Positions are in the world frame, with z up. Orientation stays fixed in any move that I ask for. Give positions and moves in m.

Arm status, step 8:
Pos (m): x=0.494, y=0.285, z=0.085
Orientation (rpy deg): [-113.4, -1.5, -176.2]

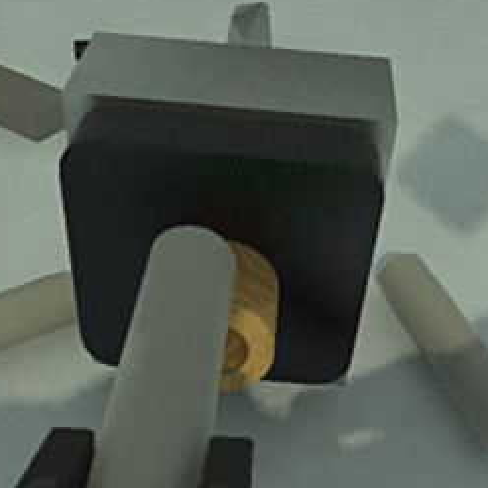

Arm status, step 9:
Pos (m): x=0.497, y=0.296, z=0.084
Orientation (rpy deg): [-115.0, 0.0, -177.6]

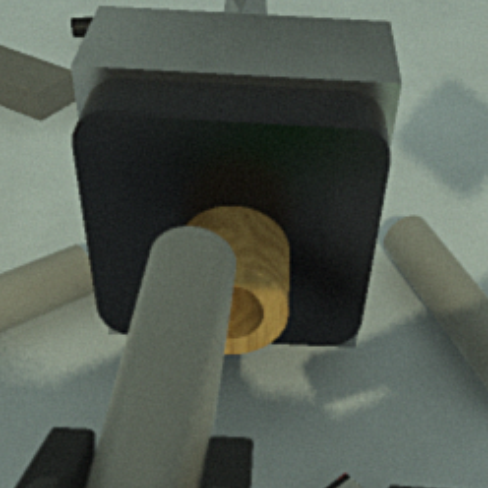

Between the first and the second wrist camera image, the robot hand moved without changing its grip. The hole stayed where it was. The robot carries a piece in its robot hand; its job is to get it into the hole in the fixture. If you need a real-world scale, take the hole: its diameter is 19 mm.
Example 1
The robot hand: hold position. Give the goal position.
x=0.497, y=0.296, z=0.084
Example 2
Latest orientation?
[-115.0, 0.0, -177.6]
